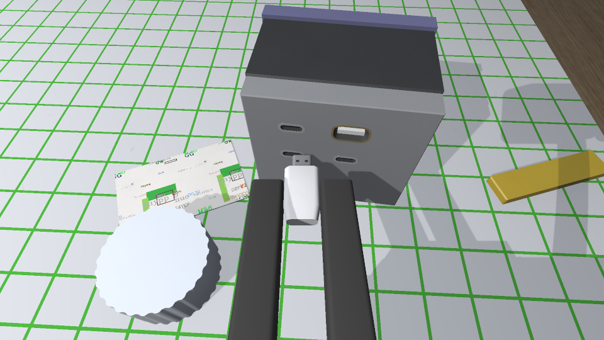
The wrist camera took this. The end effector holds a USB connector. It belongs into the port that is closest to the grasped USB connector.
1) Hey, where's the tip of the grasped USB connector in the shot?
[302, 156]
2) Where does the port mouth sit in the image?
[292, 154]
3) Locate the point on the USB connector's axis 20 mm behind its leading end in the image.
[302, 197]
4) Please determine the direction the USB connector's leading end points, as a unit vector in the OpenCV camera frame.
[0.00, -0.84, 0.54]
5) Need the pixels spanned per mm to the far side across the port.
1.3
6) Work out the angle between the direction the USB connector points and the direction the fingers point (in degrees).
12
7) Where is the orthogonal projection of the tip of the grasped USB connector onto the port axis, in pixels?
[291, 157]
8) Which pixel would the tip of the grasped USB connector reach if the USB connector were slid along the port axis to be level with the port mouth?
[302, 153]
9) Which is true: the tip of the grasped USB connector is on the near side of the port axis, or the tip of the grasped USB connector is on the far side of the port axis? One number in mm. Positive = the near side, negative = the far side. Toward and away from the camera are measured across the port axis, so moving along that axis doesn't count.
+2.2
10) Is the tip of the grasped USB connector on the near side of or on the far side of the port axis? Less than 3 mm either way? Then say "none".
none
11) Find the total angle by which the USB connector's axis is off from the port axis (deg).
8
